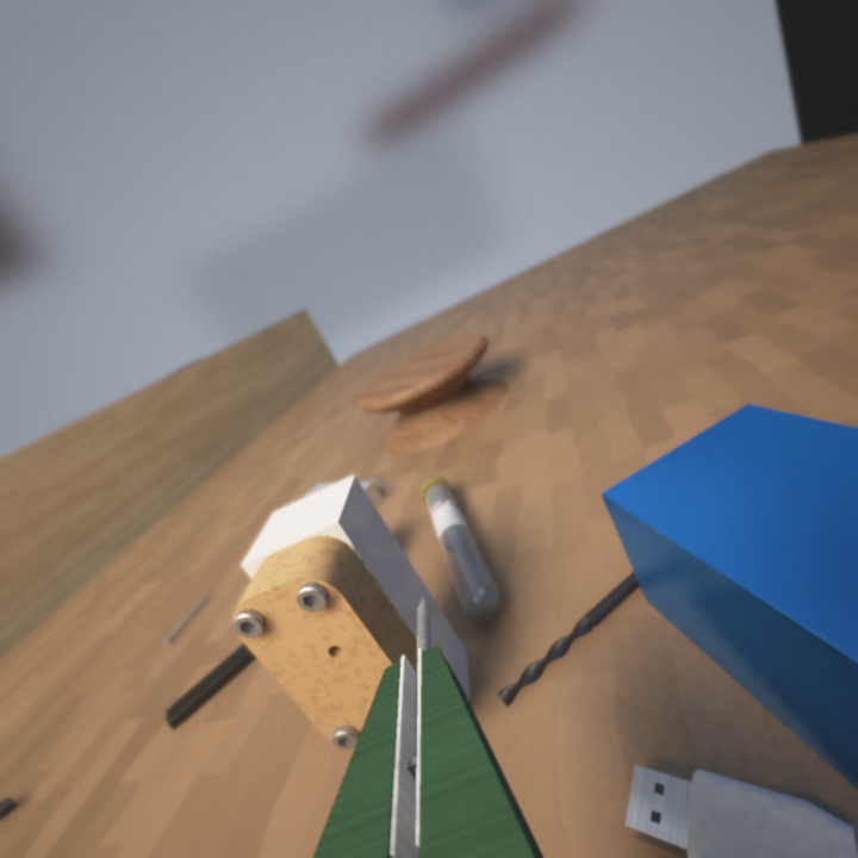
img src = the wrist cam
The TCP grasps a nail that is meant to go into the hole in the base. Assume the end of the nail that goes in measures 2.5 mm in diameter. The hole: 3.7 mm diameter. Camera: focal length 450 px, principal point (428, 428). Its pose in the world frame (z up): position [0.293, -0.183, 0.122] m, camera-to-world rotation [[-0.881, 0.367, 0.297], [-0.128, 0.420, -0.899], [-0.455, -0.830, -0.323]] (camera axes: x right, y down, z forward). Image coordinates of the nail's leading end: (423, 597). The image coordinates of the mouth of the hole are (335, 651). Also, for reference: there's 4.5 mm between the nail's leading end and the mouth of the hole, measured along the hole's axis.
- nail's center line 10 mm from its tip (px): (424, 630)
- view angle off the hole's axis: 49 deg
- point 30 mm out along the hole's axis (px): (299, 797)
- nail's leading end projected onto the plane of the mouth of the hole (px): (424, 582)
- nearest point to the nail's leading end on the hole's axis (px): (331, 668)
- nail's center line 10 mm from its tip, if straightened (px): (422, 636)
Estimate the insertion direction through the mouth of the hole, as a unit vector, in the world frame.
[0.13, -0.99, 0.00]
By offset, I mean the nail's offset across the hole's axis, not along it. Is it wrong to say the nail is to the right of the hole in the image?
No
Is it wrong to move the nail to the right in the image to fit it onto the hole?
Yes
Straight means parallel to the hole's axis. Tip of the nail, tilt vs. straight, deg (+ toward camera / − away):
-7°
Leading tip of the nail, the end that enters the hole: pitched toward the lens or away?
Away
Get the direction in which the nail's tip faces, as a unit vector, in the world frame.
[0.21, -0.97, -0.09]
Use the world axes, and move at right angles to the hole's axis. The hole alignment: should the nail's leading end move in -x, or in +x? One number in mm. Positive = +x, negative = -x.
27.4
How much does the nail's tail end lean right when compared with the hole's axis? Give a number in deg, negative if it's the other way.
1
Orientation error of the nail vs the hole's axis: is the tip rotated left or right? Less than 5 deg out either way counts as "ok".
ok
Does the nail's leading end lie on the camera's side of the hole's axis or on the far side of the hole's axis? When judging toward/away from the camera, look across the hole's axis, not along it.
camera's side
